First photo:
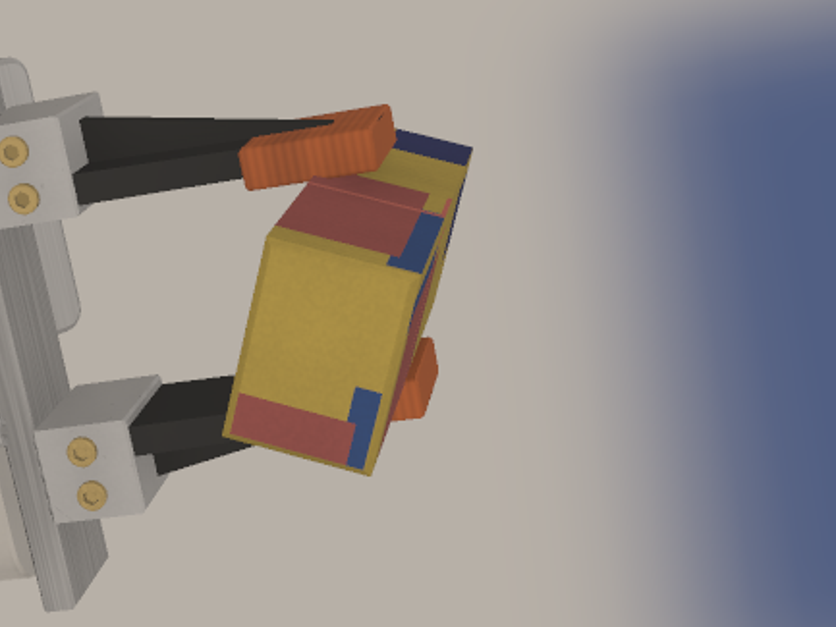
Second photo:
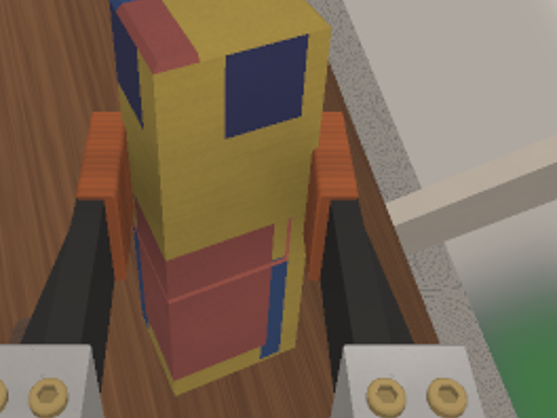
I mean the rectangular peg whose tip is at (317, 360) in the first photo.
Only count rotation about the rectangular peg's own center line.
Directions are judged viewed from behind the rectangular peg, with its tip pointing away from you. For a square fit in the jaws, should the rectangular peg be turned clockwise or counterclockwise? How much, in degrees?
Clockwise, 24 degrees
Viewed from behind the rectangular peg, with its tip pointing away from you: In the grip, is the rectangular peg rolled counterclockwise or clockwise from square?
Counterclockwise
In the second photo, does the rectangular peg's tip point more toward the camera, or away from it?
Away
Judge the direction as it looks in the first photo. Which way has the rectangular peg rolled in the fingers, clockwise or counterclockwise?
Clockwise
